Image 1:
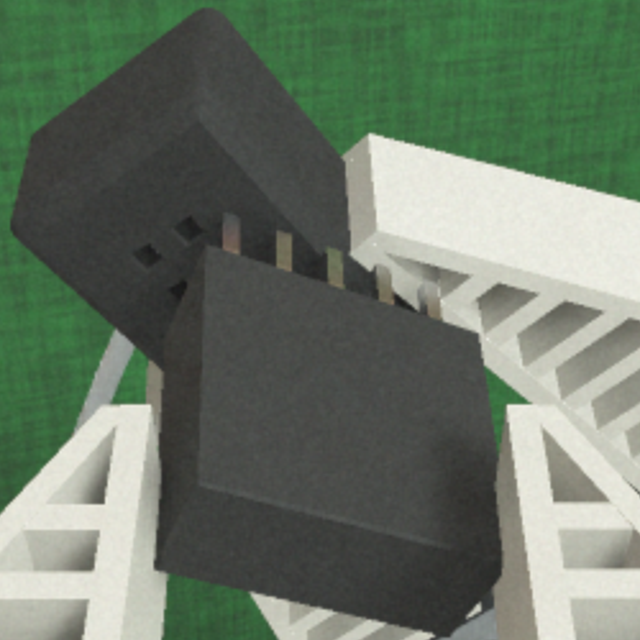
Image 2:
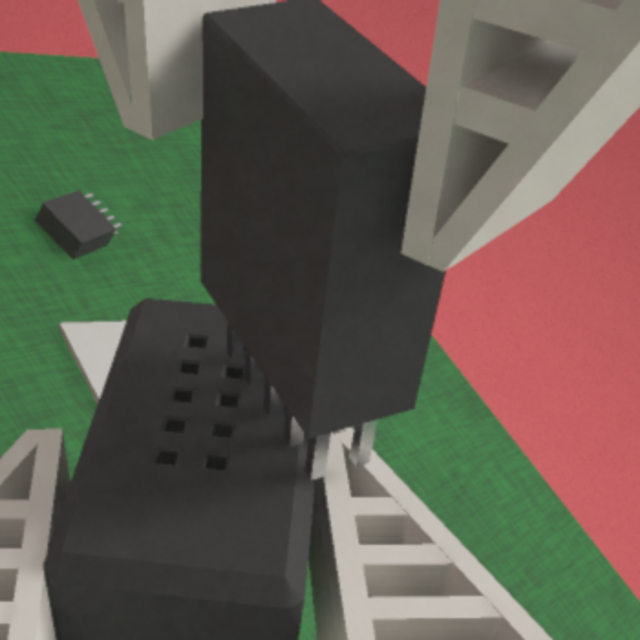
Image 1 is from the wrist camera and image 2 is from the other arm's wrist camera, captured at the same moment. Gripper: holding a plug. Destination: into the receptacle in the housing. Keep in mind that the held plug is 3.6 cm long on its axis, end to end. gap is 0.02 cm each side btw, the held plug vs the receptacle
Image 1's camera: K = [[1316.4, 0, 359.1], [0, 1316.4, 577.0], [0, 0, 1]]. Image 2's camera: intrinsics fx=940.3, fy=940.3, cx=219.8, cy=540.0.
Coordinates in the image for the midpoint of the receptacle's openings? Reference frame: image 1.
(237, 314)
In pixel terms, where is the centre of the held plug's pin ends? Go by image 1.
(320, 275)
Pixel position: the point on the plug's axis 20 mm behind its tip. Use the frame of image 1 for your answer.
(327, 426)
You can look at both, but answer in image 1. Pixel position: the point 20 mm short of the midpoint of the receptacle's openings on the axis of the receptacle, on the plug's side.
(229, 458)
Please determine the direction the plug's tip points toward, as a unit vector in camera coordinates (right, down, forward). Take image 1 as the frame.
[-0.05, -0.79, 0.61]
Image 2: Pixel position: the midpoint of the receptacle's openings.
(205, 396)
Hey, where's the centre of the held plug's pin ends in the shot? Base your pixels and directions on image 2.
(293, 404)
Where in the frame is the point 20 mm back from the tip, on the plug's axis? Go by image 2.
(310, 239)
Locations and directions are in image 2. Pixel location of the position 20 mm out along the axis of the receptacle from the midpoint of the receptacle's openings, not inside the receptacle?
(208, 228)
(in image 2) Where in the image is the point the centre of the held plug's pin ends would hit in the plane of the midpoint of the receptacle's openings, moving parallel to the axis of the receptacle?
(293, 409)
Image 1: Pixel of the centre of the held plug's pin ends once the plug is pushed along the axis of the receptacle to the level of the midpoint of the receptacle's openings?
(320, 270)
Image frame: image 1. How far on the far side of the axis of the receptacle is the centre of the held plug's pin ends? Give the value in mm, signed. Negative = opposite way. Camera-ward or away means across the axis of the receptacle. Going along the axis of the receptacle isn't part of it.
-5.7
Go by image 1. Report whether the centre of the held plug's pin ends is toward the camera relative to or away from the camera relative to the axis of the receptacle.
Toward
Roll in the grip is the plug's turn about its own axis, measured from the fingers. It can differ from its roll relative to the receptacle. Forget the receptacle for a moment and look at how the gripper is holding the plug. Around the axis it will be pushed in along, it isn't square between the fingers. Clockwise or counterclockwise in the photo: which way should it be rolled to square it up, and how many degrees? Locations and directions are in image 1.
counterclockwise, 23.7 degrees
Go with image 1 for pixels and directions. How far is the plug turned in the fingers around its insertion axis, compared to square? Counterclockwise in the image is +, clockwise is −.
-23.7°
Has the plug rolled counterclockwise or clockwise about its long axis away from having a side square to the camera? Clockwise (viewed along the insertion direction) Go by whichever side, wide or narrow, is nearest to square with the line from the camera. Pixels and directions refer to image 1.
Clockwise
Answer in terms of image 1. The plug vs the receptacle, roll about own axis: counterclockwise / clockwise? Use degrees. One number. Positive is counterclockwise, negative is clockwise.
+30.1
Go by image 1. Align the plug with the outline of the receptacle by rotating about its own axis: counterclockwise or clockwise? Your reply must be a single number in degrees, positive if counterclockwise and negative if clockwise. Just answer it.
-30.1
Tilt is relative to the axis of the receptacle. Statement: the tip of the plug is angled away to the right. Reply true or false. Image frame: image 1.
false
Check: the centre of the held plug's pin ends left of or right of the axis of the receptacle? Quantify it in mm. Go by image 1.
7.9 mm right
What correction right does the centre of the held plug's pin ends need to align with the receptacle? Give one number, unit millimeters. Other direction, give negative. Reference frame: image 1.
-7.9
